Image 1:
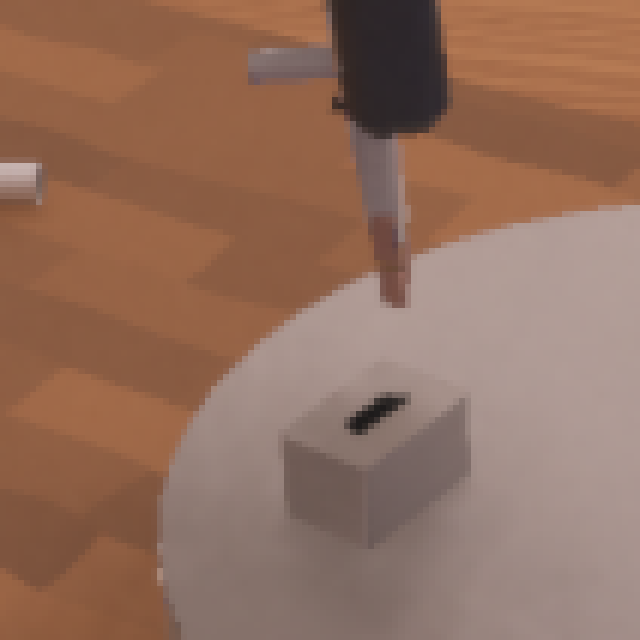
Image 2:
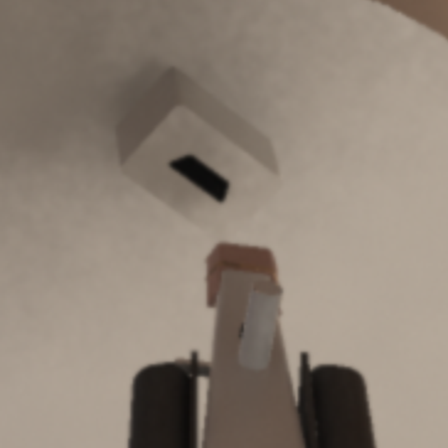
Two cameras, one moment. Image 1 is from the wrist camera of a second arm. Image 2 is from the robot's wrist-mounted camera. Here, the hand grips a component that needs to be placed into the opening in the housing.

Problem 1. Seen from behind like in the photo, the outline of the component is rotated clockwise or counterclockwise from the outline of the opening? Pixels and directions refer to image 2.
counterclockwise
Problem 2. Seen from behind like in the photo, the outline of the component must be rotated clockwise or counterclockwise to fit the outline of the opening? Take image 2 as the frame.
clockwise
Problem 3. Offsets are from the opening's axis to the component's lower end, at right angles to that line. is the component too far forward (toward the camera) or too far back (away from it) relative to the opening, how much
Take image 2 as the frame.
too far back, 2.8 mm
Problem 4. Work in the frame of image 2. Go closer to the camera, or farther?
Closer.
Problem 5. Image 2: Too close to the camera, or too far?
Too far.
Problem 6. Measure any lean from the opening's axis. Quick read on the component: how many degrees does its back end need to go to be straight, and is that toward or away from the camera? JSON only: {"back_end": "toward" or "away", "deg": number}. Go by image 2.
{"back_end": "away", "deg": 6}
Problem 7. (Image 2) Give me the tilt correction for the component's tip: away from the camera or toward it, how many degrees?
Toward the camera, 6°
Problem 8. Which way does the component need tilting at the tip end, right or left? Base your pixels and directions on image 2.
Left
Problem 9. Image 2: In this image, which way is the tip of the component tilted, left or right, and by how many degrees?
Right, 5 degrees
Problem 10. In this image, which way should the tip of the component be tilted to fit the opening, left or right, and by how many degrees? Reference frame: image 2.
Left, 5 degrees
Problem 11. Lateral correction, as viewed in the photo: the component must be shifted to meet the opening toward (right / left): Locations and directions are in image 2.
Left
